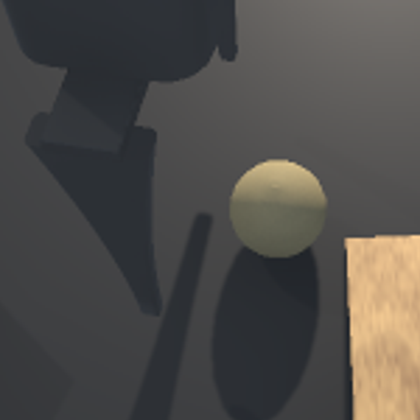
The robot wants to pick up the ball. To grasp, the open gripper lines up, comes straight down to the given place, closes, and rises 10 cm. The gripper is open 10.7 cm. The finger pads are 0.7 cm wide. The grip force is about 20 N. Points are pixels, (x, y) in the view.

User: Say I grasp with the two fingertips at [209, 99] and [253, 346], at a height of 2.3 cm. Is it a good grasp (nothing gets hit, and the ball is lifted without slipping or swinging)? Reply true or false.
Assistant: false
